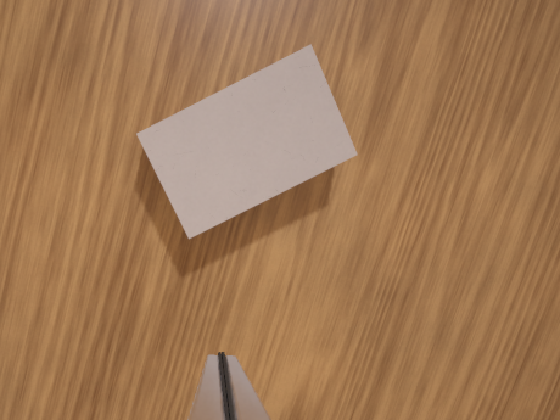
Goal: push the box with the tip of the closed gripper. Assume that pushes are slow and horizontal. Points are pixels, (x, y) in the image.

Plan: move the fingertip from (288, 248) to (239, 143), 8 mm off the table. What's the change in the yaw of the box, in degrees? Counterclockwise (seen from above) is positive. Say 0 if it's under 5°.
0
